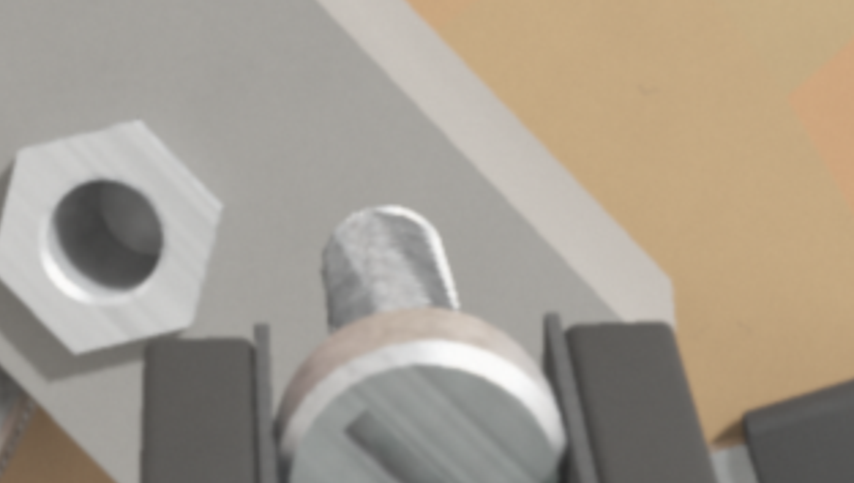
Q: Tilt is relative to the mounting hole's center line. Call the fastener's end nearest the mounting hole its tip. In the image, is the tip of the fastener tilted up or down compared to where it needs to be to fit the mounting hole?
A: up
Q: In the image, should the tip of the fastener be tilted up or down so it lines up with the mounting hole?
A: down
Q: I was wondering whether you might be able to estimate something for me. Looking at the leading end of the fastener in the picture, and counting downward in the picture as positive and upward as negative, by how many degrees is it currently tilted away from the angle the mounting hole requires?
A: -9°
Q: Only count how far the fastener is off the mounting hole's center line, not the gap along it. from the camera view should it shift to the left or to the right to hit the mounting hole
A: to the left
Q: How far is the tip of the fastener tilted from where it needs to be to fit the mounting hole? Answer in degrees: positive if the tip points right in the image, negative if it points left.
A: -9°
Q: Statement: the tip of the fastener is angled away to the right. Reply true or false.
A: false
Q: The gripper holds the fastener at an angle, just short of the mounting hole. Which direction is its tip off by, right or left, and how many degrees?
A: Left, 9 degrees
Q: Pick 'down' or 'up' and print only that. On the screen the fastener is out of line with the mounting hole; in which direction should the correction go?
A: down
